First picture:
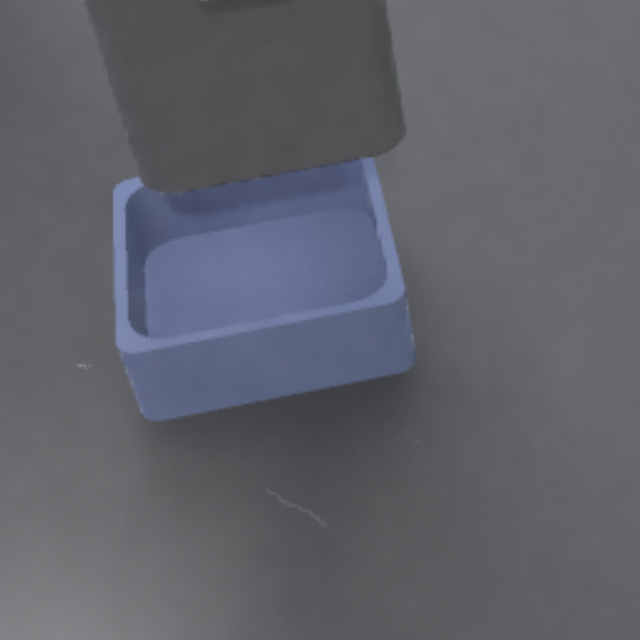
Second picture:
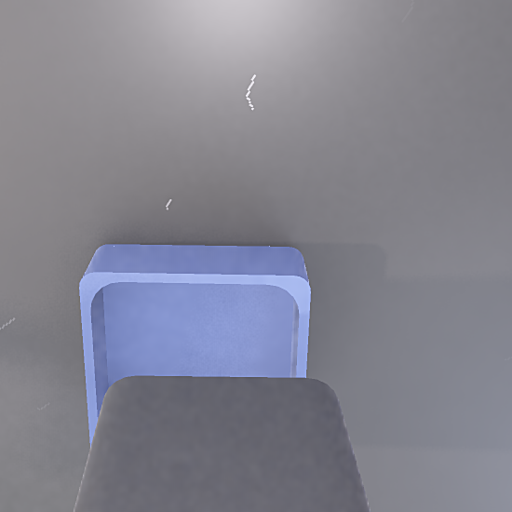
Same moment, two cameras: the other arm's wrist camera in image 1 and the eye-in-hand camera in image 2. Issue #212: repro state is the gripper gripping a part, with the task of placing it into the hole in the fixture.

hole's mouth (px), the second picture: (194,375)

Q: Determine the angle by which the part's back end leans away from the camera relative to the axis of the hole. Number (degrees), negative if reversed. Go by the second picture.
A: 0
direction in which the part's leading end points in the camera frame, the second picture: [0.04, -0.34, 0.94]
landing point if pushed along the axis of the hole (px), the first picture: (290,208)

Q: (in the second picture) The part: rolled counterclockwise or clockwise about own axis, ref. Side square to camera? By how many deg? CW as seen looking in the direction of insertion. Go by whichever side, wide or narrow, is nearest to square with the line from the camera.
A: 1° clockwise
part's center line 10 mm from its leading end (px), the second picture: (220,502)
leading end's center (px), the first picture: (266,105)

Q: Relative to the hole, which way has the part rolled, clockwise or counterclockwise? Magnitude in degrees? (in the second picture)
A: 0°

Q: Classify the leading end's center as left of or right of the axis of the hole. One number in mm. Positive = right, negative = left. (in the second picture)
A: 8

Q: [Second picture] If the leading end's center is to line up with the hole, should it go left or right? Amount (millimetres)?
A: 8 mm left
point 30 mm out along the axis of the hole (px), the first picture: (222,124)
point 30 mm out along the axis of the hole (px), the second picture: (186,445)
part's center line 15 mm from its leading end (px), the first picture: (252,42)
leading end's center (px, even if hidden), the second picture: (220,472)

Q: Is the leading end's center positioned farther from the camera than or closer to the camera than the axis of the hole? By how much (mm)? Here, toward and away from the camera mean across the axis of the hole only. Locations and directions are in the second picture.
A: 9 mm farther
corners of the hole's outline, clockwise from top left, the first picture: (124,186), (358,143), (393,294), (129,345)
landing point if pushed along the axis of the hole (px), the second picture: (222,405)
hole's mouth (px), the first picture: (251,237)

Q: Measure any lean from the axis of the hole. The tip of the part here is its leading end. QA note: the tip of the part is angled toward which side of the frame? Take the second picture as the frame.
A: Left
